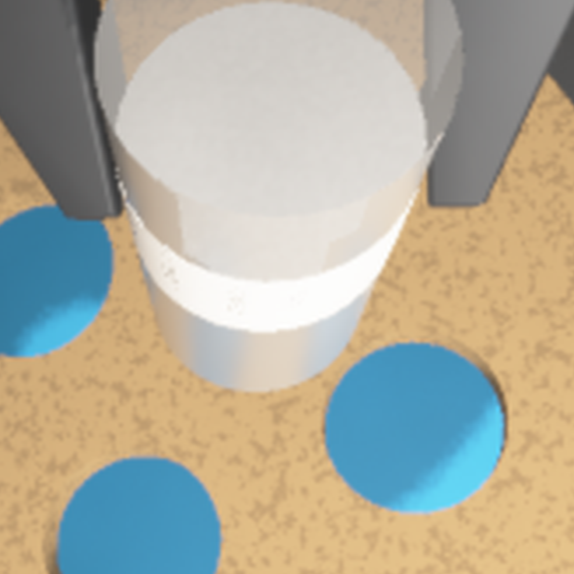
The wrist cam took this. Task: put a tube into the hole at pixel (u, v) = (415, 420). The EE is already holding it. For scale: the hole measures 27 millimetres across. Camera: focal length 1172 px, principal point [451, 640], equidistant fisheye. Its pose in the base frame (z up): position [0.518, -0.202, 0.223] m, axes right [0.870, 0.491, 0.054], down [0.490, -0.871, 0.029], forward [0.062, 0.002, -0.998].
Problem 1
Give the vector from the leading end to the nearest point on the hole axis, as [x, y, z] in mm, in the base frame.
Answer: [20.4, 1.8, 0.0]
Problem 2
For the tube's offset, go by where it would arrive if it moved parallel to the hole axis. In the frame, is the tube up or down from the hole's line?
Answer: It's up from the line in the frame.
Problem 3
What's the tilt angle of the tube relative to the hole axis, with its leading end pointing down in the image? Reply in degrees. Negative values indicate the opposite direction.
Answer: 0
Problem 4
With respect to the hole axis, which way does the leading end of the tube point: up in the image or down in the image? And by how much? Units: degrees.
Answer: 0°
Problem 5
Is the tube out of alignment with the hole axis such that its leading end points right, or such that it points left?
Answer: left
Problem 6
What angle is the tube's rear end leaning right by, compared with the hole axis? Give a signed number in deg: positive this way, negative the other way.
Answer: 7
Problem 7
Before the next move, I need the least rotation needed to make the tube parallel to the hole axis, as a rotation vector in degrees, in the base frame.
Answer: [4, -6, 0]
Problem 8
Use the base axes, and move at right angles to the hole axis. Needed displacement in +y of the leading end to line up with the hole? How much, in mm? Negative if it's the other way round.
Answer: 1.8
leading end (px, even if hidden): [257, 290]
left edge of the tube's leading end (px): [162, 289]
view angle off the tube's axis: 16°
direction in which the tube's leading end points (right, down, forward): [-0.18, -0.02, 0.98]
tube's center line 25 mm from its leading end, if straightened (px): [228, 219]
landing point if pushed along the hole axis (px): [287, 363]
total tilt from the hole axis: 7°
